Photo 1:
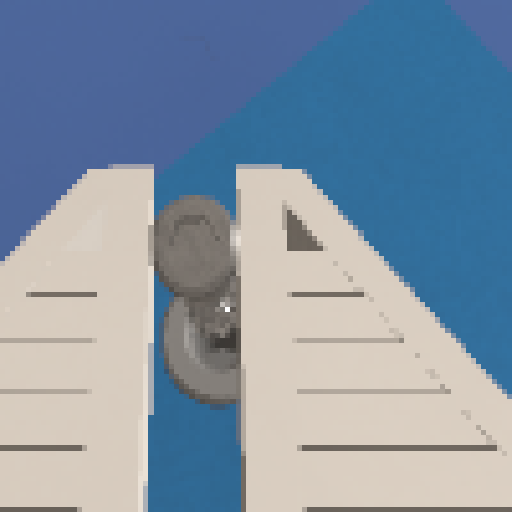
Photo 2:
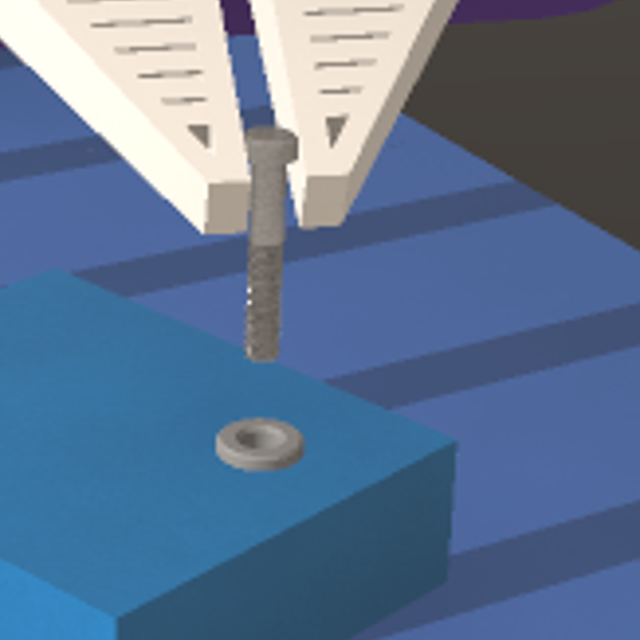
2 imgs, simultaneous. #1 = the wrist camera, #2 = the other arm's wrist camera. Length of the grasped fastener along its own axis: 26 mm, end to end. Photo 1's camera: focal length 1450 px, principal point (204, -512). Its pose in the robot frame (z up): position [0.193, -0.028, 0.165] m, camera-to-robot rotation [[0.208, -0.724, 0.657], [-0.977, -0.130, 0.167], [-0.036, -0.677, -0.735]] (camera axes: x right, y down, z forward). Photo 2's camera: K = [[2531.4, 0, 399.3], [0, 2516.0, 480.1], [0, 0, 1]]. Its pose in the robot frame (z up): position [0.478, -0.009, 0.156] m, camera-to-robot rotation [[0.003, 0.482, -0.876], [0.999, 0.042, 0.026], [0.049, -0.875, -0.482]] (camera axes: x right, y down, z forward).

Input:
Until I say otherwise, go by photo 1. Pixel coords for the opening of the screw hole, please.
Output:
(217, 335)

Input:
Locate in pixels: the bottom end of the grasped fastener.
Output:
(214, 312)

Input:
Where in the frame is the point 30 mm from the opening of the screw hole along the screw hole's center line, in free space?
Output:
(205, 232)

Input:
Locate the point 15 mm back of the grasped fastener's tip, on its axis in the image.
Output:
(203, 275)

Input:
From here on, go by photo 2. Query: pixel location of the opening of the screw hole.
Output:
(260, 437)

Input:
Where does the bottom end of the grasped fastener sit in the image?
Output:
(261, 355)

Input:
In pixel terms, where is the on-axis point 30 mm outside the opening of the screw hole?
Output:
(267, 193)

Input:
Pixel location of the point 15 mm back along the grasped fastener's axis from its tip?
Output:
(266, 229)

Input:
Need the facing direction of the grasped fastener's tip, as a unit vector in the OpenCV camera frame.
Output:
[-0.06, 0.91, 0.42]

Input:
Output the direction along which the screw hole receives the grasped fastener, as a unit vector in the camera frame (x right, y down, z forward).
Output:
[-0.05, 0.87, 0.48]

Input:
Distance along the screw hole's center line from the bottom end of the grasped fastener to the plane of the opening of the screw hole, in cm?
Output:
1.01 cm

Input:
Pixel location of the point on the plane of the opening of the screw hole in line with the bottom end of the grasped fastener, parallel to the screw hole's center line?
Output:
(259, 434)

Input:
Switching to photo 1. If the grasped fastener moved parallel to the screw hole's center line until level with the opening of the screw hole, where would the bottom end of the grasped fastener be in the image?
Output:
(217, 342)

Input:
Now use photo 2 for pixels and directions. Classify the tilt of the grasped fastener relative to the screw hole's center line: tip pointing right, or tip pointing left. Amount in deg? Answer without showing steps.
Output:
Left, 1°

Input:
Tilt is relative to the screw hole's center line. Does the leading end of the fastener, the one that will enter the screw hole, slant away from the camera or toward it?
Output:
toward

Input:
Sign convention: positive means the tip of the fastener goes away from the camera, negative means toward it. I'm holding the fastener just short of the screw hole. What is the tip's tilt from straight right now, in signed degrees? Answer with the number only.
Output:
-4
